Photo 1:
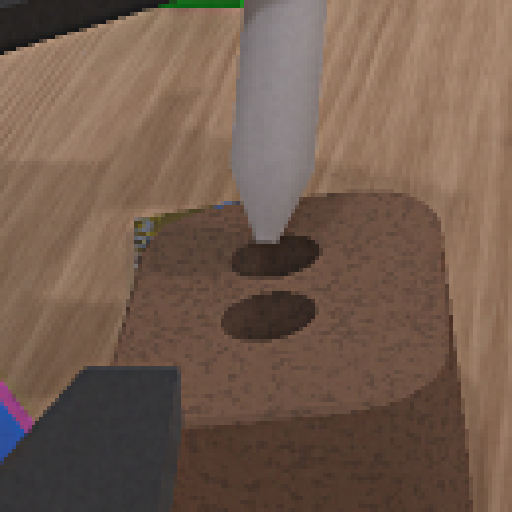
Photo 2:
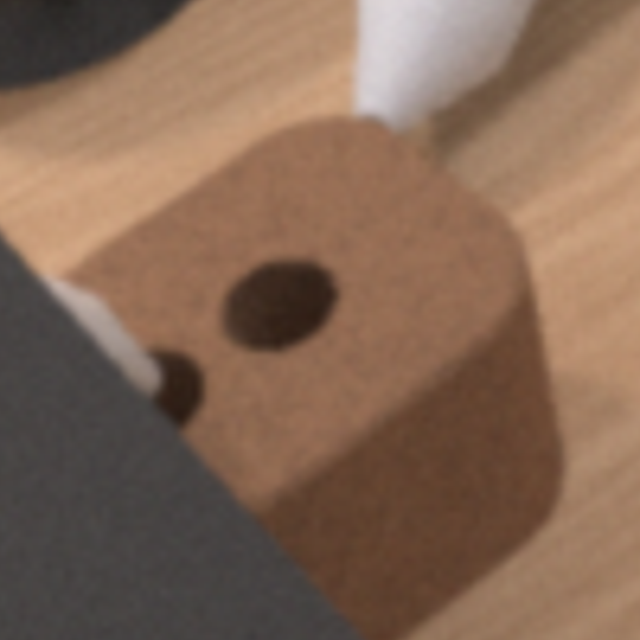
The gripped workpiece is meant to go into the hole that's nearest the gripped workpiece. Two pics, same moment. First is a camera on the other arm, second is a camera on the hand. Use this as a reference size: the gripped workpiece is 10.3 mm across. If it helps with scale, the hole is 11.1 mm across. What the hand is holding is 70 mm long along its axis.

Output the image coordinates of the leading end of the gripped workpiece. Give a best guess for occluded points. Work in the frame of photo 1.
(266,243)
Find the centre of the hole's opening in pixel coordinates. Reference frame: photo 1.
(275,256)
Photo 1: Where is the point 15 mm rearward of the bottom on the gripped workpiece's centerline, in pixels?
(275,121)
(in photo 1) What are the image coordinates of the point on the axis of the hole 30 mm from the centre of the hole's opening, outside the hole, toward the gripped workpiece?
(238,26)
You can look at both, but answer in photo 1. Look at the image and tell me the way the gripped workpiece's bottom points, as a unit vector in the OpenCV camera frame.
[-0.07, 0.98, -0.17]
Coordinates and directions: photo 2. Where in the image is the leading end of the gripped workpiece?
(150,382)
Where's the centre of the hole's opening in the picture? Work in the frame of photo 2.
(145,397)
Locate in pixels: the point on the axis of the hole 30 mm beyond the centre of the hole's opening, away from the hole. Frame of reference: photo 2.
(39,165)
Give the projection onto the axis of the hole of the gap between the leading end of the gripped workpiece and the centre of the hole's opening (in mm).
2.3
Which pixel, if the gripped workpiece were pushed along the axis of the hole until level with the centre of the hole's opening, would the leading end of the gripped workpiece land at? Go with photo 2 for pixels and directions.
(157,397)
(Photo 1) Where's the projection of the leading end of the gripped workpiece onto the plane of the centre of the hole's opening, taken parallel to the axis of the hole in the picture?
(268,259)
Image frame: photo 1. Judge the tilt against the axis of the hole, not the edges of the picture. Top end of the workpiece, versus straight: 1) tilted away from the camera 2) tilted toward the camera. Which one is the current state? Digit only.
1
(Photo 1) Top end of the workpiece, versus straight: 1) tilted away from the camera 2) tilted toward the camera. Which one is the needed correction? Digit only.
2
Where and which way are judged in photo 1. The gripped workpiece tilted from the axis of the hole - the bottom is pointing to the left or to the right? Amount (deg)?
14° left
